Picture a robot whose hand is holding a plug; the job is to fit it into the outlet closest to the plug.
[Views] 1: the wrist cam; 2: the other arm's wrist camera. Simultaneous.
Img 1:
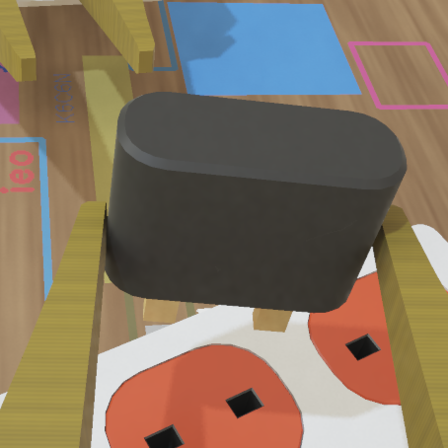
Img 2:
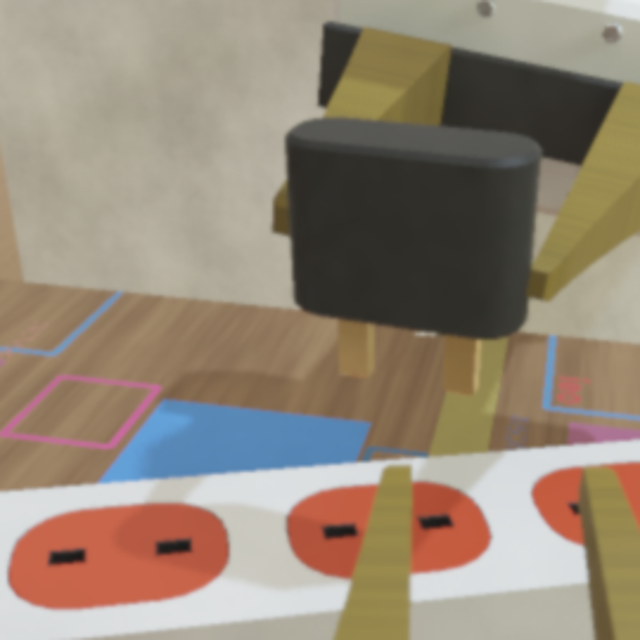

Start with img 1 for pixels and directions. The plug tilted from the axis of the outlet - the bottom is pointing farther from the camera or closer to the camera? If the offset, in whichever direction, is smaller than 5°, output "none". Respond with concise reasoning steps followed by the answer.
Bottom at (213, 319)
30 mm back along its center line: (241, 216)
If it were straight, that would be at (239, 220)
The difference has a component of 5.0 px farther from the camera
At about 4.25 px/mm, that's 5.0 / 4.25 = 1.2 mm
Its upper end leans asin(1.2 / 30) = 2° that way, so its bottom points closer to the camera
Final answer: none
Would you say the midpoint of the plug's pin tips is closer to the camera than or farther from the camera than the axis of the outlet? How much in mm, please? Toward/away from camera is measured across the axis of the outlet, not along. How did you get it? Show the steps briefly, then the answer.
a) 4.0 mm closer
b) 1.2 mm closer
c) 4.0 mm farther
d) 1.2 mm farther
Img 1: bottom at (213, 319), outlet at (205, 421)
Img 2: bottom at (408, 381), outlet at (388, 526)
Let g be the gap along the axis, d the offset away from img 1's camera, and s the offset to the right in img 1
s ≈ -4.0 mm
In img 1 it looks 19.3 mm out along the axis: 0.48 g + 0.88 d + 0.02 s = 19.3
In img 2 it looks 29.5 mm out along the axis: 0.82 g - 0.49 d + 0.3 s = 29.5
Solving: g = 38.2 mm, d = 1.2 mm
Final answer: d
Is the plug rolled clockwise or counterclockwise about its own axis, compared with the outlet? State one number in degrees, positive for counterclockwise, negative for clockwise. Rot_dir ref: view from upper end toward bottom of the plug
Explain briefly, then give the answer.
Across its bottom, its midline runs from (142, 313) to (283, 325)
Matched to the outlet, that would run from (151, 344) to (271, 297)
So it's rolled about 30° clockwise
Final answer: -30
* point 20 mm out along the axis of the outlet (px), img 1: (218, 377)
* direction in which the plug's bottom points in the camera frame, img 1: [-0.12, 0.69, 0.72]
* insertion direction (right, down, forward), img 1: [-0.10, 0.66, 0.74]
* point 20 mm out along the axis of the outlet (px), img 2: (391, 450)
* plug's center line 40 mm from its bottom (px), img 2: (410, 186)
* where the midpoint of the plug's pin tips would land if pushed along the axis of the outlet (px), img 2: (401, 534)
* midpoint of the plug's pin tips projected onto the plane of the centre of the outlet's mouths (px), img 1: (189, 412)
